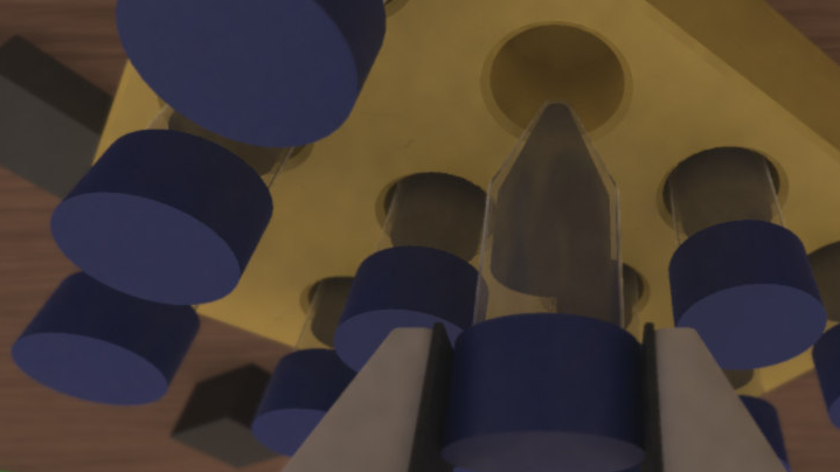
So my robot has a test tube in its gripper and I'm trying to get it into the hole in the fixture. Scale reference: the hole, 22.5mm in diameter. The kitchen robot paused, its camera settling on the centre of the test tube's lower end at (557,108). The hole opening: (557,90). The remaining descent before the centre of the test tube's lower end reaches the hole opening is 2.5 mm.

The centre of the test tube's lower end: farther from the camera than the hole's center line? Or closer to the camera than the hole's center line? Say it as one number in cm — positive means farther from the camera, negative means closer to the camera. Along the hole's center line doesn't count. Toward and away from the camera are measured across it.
0.18

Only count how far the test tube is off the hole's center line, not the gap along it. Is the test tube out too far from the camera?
Yes

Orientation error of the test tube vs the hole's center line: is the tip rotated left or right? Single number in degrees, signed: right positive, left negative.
-1

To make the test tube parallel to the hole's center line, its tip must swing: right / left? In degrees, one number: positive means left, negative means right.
-1
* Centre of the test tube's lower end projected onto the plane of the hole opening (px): (557,99)
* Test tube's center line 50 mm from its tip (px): (545,420)

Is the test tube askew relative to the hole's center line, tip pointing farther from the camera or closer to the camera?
Closer

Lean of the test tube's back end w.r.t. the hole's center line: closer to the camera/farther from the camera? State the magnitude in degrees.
Farther, 12 degrees
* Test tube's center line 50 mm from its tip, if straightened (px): (537,384)
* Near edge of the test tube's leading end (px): (557,97)
